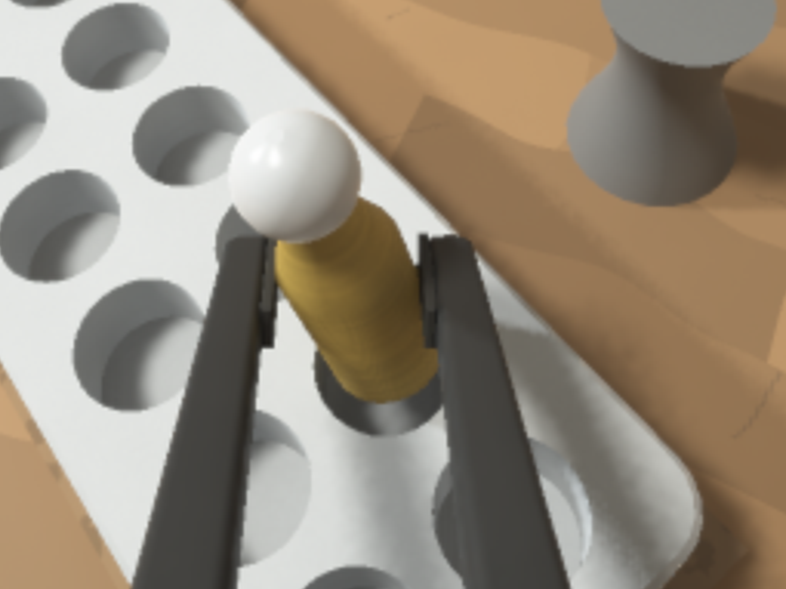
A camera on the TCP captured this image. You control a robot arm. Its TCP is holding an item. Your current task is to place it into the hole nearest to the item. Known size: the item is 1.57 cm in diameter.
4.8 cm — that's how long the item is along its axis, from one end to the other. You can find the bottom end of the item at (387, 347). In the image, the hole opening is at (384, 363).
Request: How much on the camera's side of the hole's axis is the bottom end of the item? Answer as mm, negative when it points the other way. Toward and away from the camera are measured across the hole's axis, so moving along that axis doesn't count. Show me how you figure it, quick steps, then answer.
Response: Lower end at (387, 347), hole at (384, 363)
Gap along the axis ≈ 1.6 mm
Pushed straight in, it lands at (388, 352)
Its miss has a component of 10.6 px away from the camera
Scale that way ≈ 7.25 px/mm
Offset = 10.6 / 7.25 = 1.5 mm
Answer: -1.5
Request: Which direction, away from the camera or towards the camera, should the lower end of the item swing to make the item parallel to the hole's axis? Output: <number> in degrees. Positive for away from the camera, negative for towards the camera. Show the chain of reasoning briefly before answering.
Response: Lower end at (387, 347)
30 mm back along its center line: (325, 231)
If it were straight, that would be at (370, 248)
The difference has a component of 26.4 px away from the camera
At about 8.07 px/mm, that's 26.4 / 8.07 = 3.3 mm
Its top leans asin(3.3 / 30) = 6° that way, so its lower end points towards the camera
Answer: 6
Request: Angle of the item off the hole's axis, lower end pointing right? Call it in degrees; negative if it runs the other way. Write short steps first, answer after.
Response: Lower end at (387, 347)
30 mm back along its center line: (325, 231)
If it were straight, that would be at (370, 248)
The difference has a component of 42.2 px left
At about 8.9 px/mm, that's 42.2 / 8.9 = 4.7 mm
Its top leans asin(4.7 / 30) = 9° that way, so its lower end points right
Answer: 9
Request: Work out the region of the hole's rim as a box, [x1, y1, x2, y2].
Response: [313, 296, 455, 436]
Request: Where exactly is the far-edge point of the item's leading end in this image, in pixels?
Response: (380, 299)
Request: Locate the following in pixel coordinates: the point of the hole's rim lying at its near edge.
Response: (396, 435)
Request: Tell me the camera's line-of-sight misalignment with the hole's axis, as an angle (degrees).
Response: 20
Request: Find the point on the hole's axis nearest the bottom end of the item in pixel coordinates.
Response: (383, 359)
